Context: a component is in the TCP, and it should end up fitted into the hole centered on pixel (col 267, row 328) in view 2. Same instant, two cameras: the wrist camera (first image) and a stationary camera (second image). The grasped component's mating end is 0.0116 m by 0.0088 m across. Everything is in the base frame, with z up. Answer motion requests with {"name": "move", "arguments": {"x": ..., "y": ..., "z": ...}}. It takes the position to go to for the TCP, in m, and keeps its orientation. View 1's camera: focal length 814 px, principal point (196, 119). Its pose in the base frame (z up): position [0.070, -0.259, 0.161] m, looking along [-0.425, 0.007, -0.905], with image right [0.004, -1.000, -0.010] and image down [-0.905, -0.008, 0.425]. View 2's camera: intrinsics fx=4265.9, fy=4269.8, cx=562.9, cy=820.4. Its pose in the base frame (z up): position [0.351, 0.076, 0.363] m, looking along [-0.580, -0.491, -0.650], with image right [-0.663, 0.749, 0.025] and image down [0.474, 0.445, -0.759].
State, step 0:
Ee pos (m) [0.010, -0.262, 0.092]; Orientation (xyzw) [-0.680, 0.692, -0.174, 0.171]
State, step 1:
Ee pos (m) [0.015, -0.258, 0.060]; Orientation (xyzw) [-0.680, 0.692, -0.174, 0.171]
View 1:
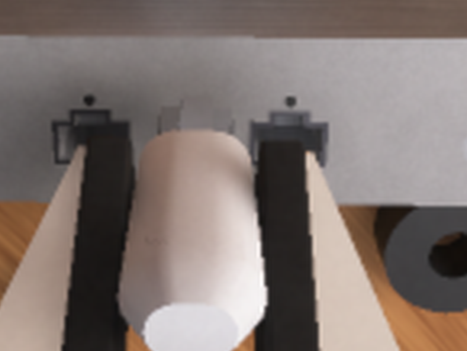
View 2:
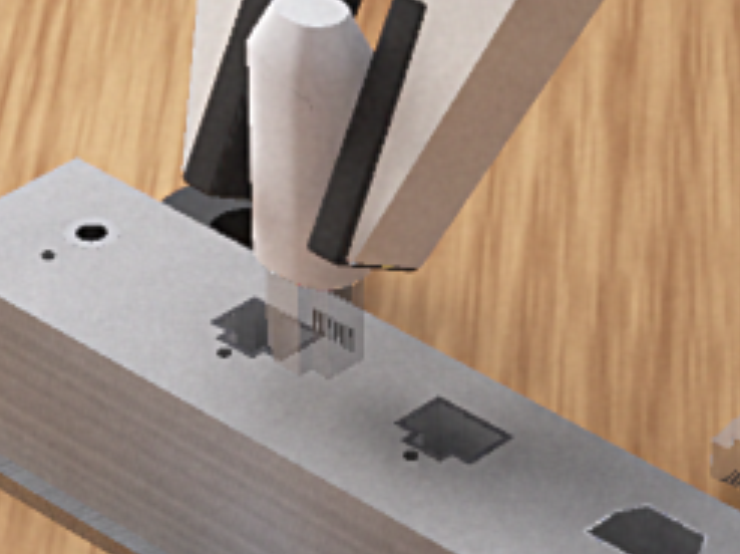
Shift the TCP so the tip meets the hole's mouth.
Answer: {"name": "move", "arguments": {"x": 0.008, "y": -0.274, "z": 0.053}}
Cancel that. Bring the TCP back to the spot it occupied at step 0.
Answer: {"name": "move", "arguments": {"x": 0.010, "y": -0.262, "z": 0.092}}
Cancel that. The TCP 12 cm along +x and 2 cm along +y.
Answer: {"name": "move", "arguments": {"x": 0.135, "y": -0.238, "z": 0.060}}
